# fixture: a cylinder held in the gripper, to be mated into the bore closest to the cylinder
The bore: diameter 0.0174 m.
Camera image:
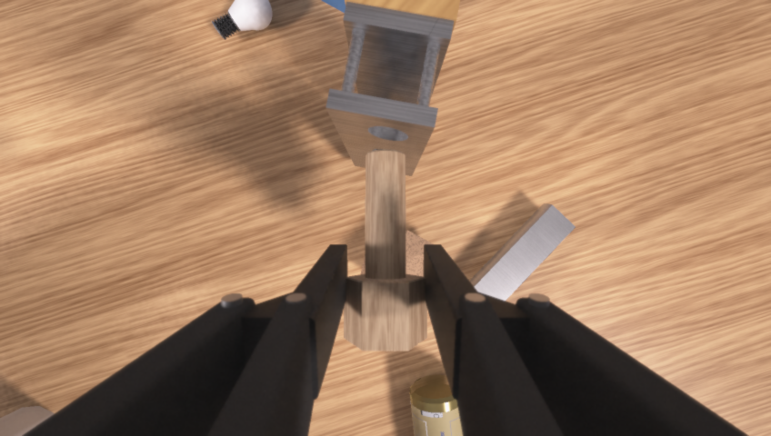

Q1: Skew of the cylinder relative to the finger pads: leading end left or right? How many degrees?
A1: 0°
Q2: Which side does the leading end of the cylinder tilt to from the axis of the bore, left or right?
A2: Left
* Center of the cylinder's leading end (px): (385, 154)
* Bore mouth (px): (388, 133)
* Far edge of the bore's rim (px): (386, 139)
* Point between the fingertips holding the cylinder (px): (385, 269)
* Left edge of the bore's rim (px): (368, 129)
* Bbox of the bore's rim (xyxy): [368, 126, 408, 140]
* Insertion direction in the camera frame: [0.18, -0.98, 0.04]
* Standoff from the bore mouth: 9.1 mm
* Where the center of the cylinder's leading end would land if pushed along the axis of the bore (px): (389, 133)
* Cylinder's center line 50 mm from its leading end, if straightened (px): (363, 271)
